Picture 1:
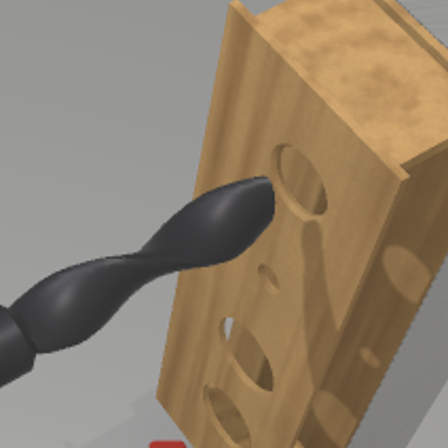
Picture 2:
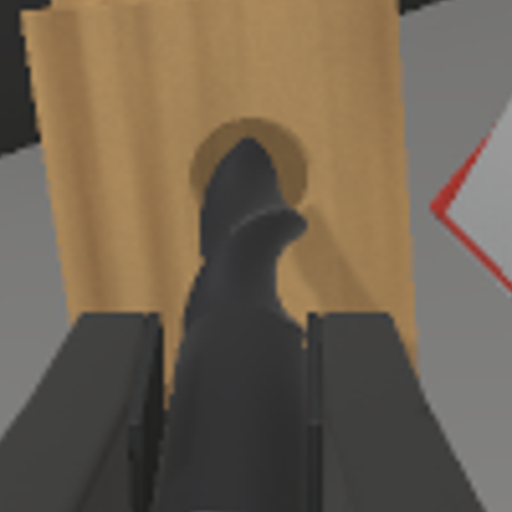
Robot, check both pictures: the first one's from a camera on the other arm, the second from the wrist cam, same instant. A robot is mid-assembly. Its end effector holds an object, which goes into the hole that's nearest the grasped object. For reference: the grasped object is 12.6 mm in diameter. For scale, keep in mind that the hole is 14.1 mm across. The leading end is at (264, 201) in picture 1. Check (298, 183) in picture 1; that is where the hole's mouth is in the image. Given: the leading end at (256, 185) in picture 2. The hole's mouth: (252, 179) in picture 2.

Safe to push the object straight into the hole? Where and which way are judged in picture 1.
Not yet. Move the object 2.2 mm to the far side. Then slide it straight in.
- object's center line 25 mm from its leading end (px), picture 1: (148, 264)
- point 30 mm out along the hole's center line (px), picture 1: (161, 257)
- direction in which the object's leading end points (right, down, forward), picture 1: [0.84, -0.46, 0.28]
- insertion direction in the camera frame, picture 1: [0.84, -0.46, 0.28]
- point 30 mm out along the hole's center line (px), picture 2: (244, 266)
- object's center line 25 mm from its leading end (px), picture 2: (250, 261)
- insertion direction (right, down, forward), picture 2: [0.00, -0.47, 0.88]
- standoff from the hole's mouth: 8.6 mm
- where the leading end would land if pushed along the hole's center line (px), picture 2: (258, 163)
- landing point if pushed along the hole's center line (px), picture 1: (303, 180)
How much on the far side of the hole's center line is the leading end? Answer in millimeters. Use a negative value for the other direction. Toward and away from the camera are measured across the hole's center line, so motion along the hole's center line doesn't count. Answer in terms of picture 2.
-2.1
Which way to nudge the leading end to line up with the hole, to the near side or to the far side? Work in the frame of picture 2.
far side
